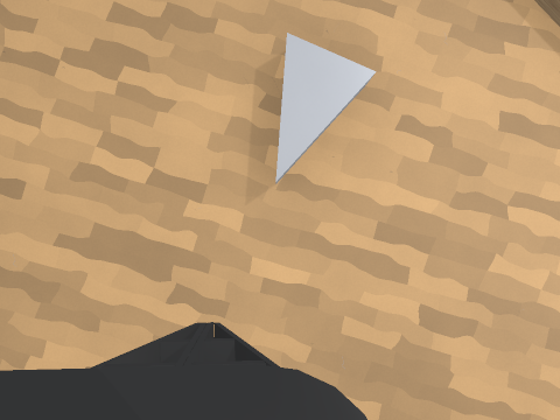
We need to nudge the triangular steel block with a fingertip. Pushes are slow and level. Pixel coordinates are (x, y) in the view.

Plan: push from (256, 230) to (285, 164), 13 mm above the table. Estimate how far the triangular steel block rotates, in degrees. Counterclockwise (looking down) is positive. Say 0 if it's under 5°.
0
